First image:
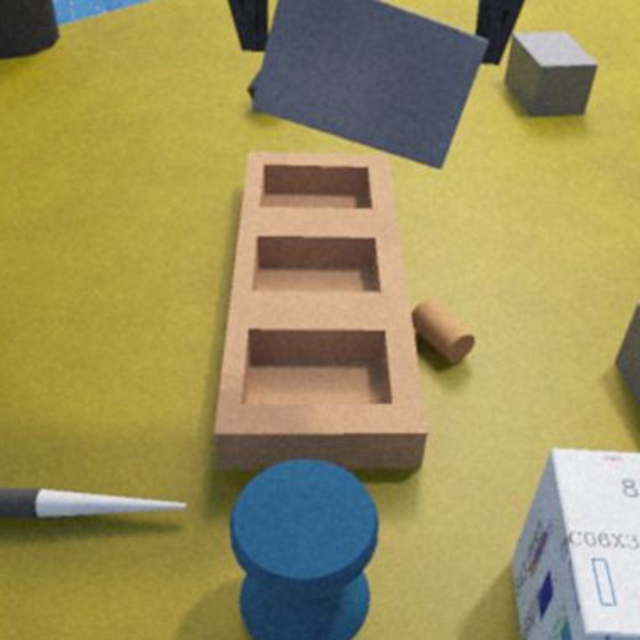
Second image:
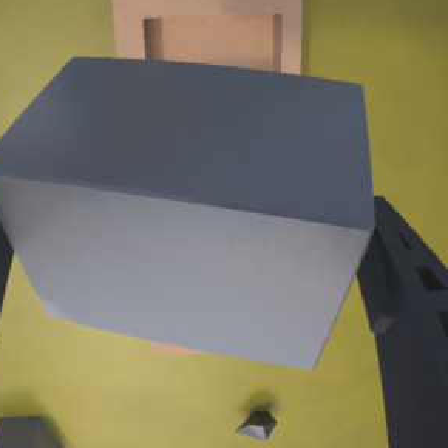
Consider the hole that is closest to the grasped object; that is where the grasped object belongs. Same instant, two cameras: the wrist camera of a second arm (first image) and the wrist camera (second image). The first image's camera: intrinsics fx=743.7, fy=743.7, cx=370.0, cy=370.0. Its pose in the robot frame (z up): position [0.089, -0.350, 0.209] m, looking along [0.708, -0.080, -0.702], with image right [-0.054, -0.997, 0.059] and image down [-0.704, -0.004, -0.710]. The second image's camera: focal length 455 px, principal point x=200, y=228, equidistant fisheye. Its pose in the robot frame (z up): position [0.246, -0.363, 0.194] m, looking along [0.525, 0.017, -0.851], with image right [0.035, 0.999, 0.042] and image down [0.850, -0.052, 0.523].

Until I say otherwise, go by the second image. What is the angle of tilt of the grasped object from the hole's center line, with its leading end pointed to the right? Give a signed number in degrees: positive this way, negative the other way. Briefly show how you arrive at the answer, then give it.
Leading end at x=211, y=149
30 mm back along its center line: x=167, y=276
If it were straight, that would be at x=225, y=234
The difference has a component of 57.7 px to the left
At about 7.32 px/mm, that's 57.7 / 7.32 = 7.9 mm
Its tail end leans asin(7.9 / 30) = 15° that way, so its leading end points to the right
So: 15

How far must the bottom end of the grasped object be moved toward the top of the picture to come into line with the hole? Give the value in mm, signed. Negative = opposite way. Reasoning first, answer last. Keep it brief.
Leading end at x=211, y=149, hole at x=214, y=64
Gap along the axis ≈ 91.1 mm
Pushed straight in, it lands at x=195, y=61
Its miss has a component of 3.3 px toward the top of the picture
Scale that way ≈ 2.57 px/mm
Offset = 3.3 / 2.57 = 1.3 mm
So: -1.3

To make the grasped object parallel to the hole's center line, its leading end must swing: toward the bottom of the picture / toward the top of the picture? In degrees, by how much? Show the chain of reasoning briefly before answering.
Leading end at x=211, y=149
30 mm back along its center line: x=167, y=276
If it were straight, that would be at x=225, y=234
The difference has a component of 50.2 px toward the bottom of the picture
At about 5.99 px/mm, that's 50.2 / 5.99 = 8.4 mm
Its tail end leans asin(8.4 / 30) = 16° that way, so its leading end points toward the top of the picture
So: Down, 16°

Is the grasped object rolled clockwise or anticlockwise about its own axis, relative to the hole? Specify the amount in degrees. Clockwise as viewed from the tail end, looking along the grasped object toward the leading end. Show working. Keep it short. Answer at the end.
Across its leading end, its midline runs from x=92, y=135 to x=340, y=168
Matched to the hole, that would run from x=93, y=140 to x=341, y=163
So it's rolled about 3° clockwise
So: Clockwise, 3°

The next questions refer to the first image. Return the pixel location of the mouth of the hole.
x=317, y=364

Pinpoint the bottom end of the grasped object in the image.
x=346, y=127

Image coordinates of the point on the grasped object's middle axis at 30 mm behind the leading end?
x=381, y=9

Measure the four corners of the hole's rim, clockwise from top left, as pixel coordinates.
x=248, y=328, x=385, y=329, x=392, y=404, x=240, y=404

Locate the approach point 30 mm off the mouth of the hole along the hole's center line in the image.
x=318, y=299

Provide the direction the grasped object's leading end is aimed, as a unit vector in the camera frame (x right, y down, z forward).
[-0.31, 0.84, 0.44]

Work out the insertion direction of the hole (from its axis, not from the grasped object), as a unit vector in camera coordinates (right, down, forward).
[-0.06, 0.71, 0.70]

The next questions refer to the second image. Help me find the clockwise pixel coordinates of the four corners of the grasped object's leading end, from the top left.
x=77, y=57, x=359, y=85, x=323, y=231, x=106, y=198

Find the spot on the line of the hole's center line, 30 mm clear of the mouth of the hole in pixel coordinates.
x=221, y=81

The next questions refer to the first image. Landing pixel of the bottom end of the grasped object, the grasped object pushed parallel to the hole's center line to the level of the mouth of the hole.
x=336, y=367
